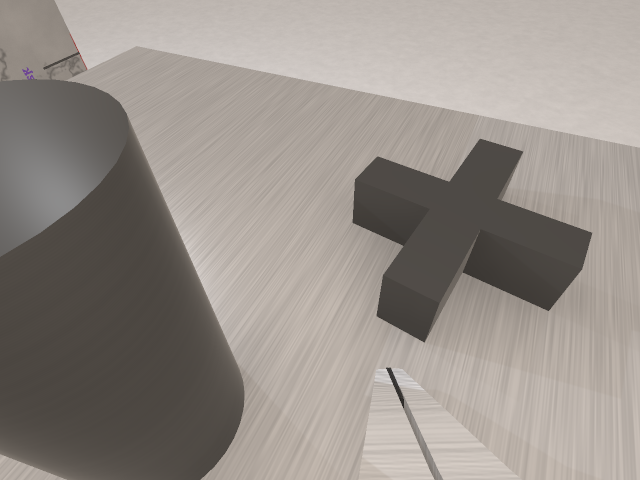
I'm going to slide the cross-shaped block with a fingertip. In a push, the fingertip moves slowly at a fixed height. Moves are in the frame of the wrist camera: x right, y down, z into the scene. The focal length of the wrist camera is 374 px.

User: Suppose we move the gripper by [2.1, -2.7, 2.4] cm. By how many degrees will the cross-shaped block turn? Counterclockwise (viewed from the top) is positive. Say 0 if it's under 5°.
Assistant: 0
